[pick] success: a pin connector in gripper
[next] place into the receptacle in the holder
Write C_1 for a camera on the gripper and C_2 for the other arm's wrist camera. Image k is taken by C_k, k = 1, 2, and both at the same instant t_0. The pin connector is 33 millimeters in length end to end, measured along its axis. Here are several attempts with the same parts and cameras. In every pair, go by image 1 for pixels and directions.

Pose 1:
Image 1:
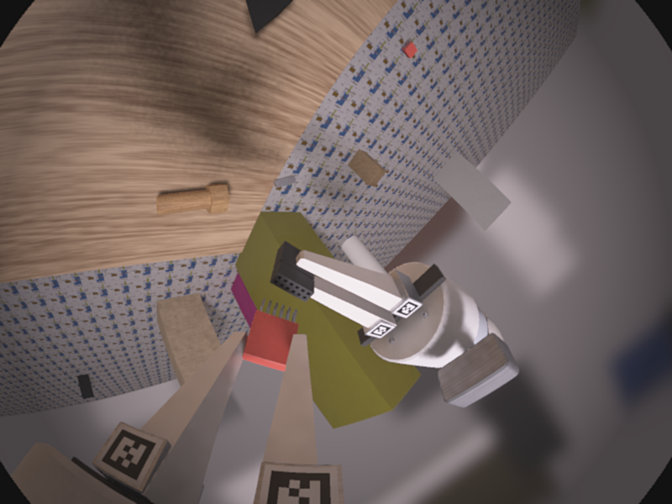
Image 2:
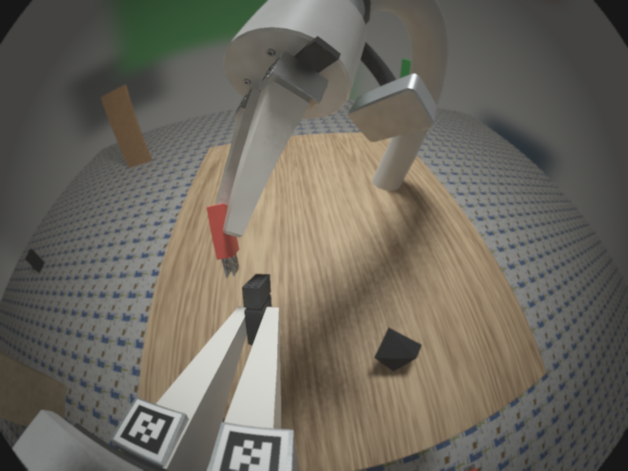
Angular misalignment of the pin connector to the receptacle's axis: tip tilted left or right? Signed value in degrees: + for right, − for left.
5

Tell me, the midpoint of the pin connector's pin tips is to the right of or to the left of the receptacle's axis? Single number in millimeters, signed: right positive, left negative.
-5.3

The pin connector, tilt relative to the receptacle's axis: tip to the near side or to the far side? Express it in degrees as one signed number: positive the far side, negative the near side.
-9

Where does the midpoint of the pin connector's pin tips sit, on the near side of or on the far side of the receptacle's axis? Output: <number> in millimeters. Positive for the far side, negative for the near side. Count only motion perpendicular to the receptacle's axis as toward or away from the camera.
11.0

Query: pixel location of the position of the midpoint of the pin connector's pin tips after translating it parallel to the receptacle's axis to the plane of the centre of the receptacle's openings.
(280, 301)

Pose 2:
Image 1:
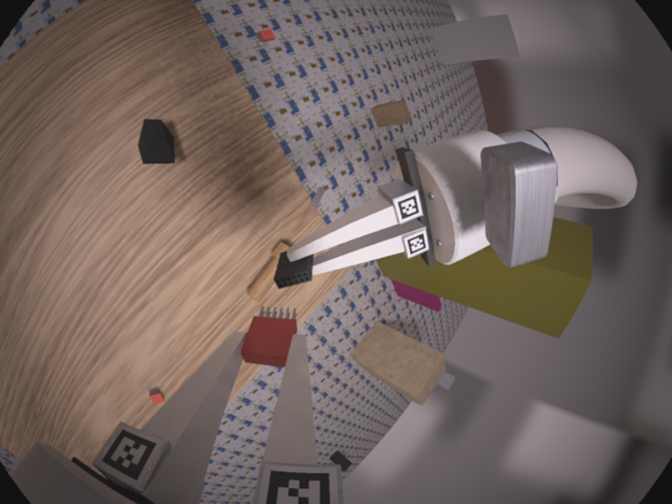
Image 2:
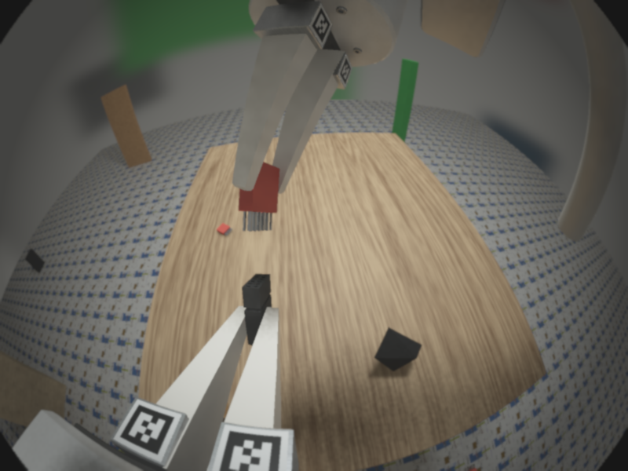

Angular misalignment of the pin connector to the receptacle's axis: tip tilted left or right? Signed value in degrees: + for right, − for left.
4

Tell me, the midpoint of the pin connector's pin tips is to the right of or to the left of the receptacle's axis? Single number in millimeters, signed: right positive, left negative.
-4.4

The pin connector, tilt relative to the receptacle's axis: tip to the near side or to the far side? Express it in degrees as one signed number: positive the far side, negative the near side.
1

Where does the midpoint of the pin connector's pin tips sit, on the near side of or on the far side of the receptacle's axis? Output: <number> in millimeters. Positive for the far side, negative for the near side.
2.9

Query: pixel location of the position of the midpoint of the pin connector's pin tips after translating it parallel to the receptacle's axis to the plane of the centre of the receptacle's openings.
(284, 282)

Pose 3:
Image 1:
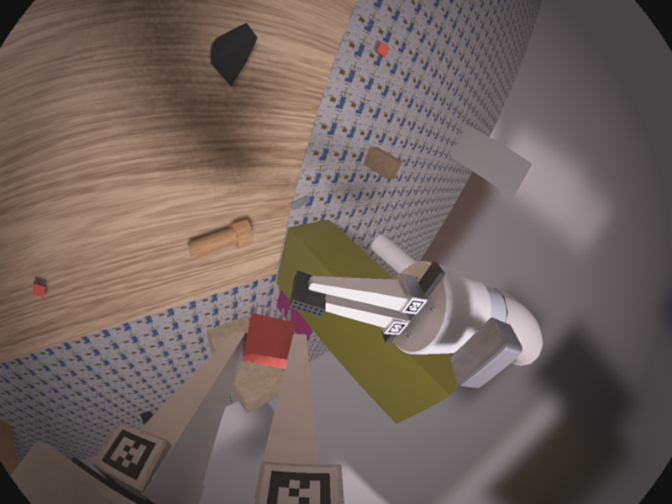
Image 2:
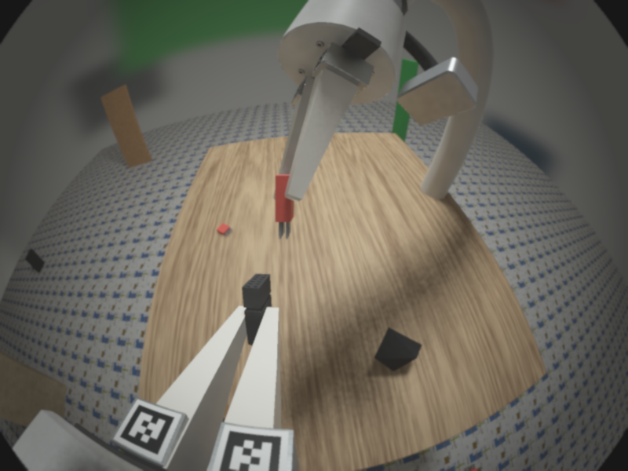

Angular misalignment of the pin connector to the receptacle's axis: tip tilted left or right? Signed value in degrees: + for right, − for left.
-4

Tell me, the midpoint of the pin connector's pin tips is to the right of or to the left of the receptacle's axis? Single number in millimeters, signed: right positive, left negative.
-19.9

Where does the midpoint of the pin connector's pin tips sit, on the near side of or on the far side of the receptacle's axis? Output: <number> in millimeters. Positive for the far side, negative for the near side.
-15.2

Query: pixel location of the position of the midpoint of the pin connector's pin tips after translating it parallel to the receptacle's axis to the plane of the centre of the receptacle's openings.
(277, 286)
